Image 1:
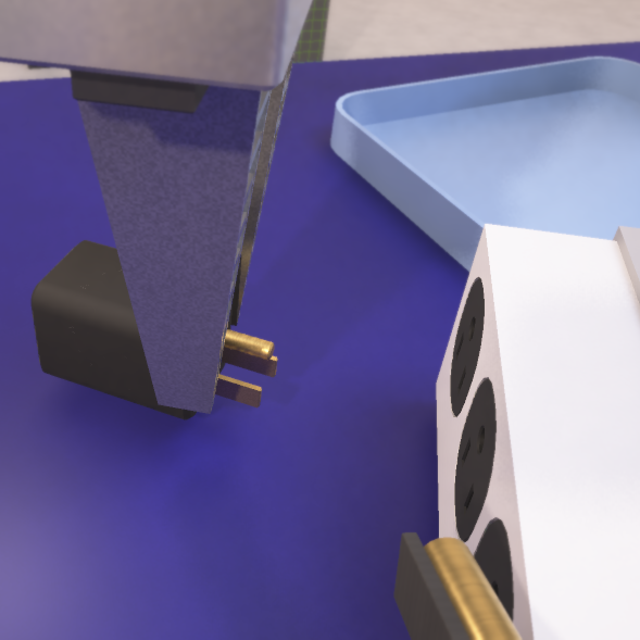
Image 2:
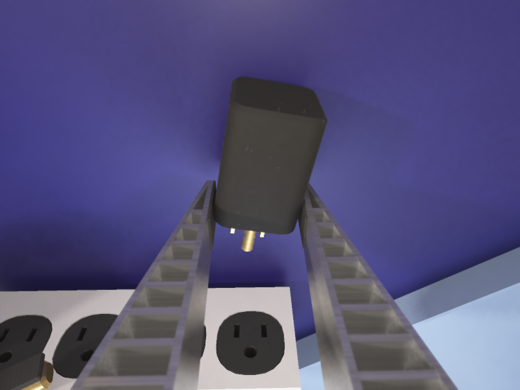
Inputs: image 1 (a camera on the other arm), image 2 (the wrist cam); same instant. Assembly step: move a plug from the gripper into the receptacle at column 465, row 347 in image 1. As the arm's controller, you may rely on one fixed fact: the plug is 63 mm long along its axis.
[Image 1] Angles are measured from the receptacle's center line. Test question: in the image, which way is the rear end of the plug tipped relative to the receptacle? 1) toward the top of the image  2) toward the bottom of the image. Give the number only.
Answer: 1
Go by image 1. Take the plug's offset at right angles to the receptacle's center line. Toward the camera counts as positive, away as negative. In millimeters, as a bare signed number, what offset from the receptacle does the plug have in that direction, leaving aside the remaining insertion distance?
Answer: -10.2
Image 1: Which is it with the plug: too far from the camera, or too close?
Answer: Too far from the camera, 10.2 mm.
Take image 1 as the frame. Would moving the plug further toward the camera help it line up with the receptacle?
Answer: Yes
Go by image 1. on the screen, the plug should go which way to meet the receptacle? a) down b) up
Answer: b
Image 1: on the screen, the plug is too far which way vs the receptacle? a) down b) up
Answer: a
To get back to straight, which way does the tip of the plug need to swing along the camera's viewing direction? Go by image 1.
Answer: Away from the camera
